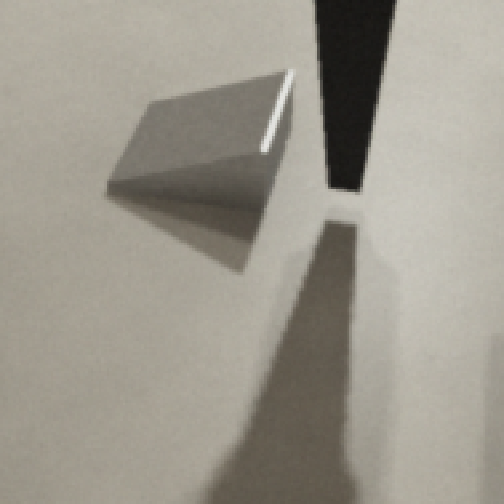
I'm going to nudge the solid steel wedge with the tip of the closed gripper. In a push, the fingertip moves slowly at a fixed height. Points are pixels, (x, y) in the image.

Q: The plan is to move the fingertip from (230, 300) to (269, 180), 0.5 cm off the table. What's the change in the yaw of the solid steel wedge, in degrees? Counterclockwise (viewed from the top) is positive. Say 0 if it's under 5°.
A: 25
